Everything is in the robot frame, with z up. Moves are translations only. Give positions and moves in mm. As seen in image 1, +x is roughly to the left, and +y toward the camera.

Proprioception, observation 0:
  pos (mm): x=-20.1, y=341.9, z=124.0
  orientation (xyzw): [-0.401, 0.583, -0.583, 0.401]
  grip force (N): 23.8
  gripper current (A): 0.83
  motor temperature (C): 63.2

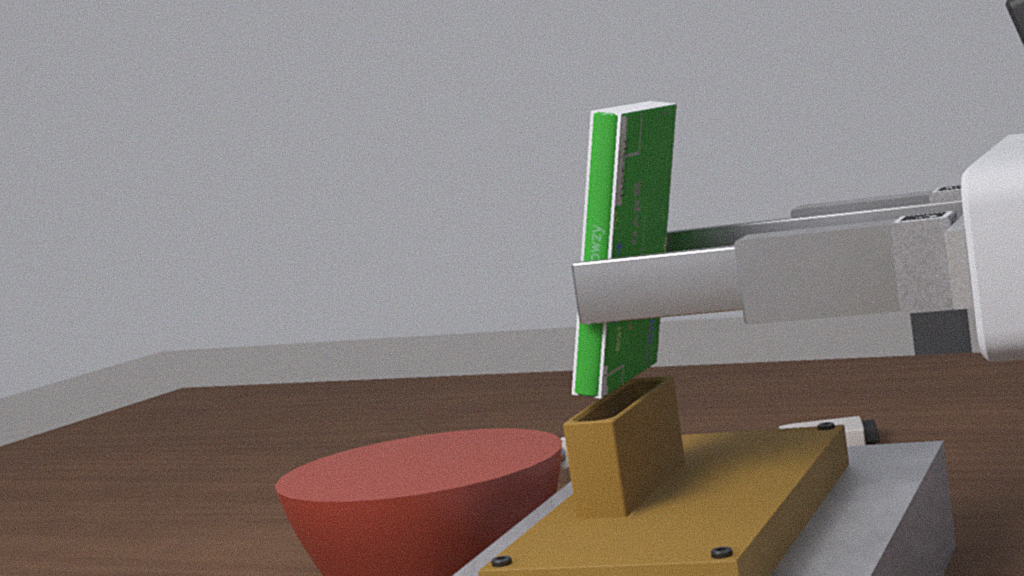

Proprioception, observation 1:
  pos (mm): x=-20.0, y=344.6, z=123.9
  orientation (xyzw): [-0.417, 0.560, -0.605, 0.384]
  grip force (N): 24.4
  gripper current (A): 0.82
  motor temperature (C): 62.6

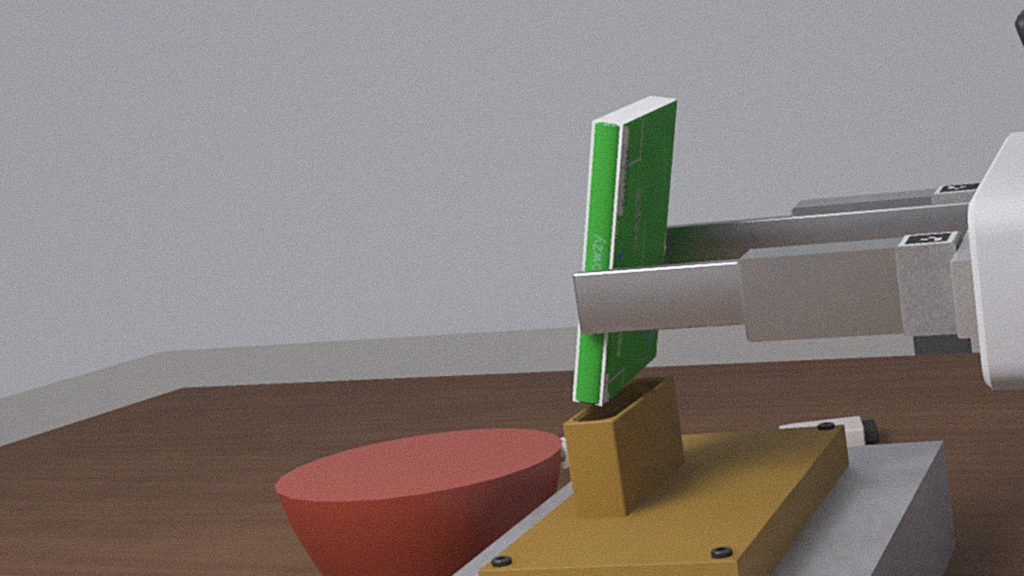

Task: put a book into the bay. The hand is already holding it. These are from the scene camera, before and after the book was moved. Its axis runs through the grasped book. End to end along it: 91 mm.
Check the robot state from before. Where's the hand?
x=-20.0, y=344.6, z=123.9

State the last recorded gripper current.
0.82 A
